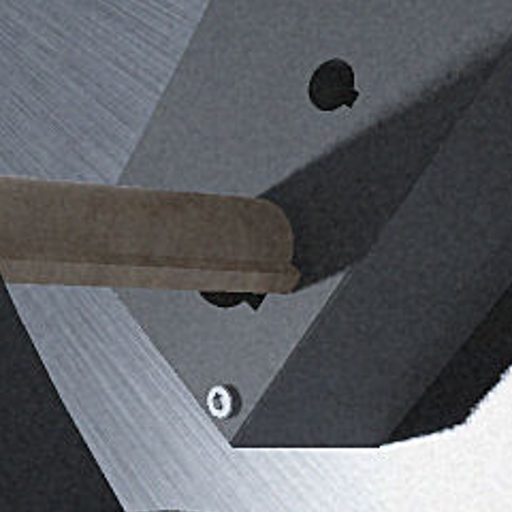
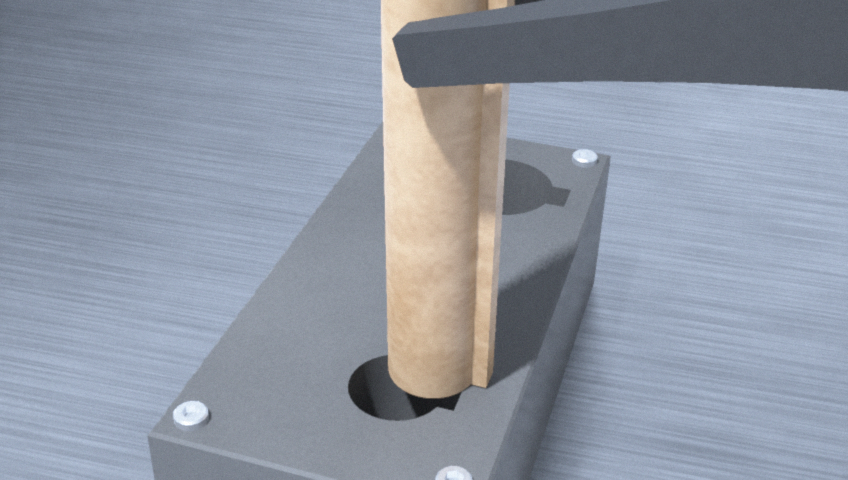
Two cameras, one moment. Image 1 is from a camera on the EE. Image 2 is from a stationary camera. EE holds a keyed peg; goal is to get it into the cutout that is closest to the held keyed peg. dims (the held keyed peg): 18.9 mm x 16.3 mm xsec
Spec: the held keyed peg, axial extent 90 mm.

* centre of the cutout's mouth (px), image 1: (224, 259)
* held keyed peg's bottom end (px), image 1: (256, 244)
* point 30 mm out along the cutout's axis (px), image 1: (91, 244)
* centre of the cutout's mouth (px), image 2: (397, 386)
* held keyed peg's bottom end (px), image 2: (432, 366)
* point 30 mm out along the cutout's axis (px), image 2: (398, 248)
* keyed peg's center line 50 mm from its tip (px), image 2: (436, 131)
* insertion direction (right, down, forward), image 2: [-0.02, 0.82, 0.57]
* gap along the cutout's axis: 0.6 mm
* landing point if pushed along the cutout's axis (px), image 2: (432, 368)
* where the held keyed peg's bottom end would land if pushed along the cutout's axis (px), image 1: (258, 244)
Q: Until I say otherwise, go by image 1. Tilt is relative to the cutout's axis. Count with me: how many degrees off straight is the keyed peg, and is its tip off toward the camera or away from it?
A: 1.6 degrees, toward the camera.
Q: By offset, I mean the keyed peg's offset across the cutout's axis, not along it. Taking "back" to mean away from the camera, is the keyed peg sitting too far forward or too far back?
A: too far forward
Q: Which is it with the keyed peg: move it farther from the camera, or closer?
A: Move it farther from the camera, 7.4 mm.
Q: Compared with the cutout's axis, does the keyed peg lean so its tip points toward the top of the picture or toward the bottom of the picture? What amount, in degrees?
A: up, 2.6°
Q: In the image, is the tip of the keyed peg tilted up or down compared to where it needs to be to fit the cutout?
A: up
